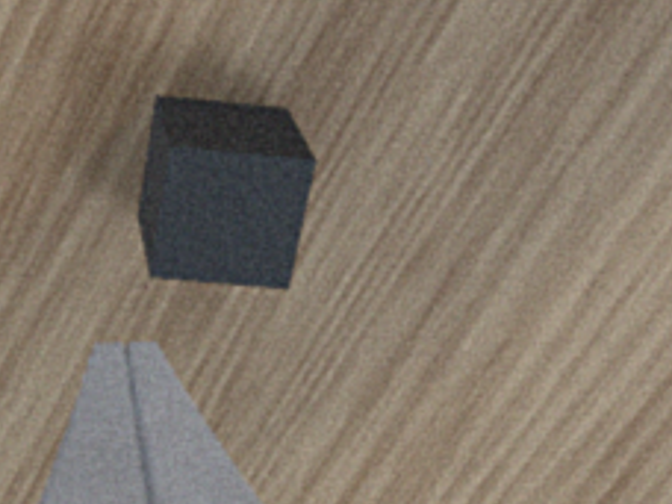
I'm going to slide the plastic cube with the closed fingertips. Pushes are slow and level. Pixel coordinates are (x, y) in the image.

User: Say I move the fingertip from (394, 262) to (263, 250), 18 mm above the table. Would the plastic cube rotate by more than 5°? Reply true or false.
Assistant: true
